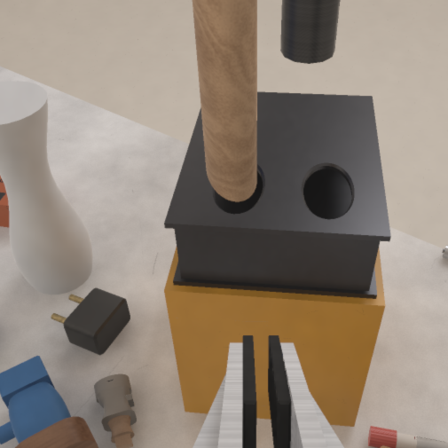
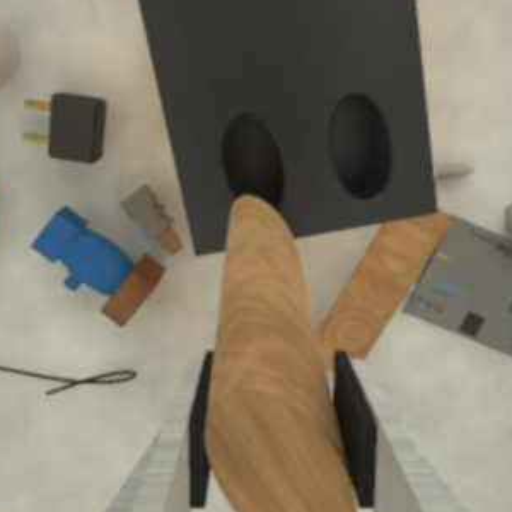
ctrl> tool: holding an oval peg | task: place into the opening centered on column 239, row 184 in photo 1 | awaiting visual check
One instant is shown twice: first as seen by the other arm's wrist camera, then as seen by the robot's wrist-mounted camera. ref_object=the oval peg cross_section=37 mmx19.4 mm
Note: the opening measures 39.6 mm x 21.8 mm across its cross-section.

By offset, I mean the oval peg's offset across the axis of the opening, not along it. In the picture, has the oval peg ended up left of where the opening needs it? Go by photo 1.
Yes

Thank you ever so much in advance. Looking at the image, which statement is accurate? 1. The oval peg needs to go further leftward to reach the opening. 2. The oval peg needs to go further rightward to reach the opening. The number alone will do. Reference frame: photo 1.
2

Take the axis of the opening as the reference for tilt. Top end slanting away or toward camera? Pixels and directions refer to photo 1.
toward

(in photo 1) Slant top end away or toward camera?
away

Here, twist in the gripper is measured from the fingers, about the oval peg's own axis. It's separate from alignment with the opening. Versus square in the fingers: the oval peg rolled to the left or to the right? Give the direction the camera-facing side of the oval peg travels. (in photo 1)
Right

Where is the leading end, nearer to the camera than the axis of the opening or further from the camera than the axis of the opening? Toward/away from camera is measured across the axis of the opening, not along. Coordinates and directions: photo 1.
Nearer

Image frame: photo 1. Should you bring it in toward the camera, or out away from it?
Out away from it

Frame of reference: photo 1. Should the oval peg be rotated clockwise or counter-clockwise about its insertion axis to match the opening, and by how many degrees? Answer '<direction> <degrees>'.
clockwise 17

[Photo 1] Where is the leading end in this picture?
[231, 171]

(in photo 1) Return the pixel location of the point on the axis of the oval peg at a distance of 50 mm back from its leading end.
[226, 51]

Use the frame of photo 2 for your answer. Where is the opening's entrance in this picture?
[254, 169]

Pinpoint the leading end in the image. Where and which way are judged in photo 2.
[265, 243]

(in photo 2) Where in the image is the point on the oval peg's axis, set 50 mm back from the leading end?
[269, 300]

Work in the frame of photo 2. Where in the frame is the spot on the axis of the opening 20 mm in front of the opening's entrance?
[253, 178]

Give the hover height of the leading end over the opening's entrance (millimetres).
23.5 mm

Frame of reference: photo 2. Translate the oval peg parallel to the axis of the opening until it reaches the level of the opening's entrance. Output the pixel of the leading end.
[264, 226]

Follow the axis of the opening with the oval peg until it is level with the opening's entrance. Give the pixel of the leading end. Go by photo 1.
[232, 216]
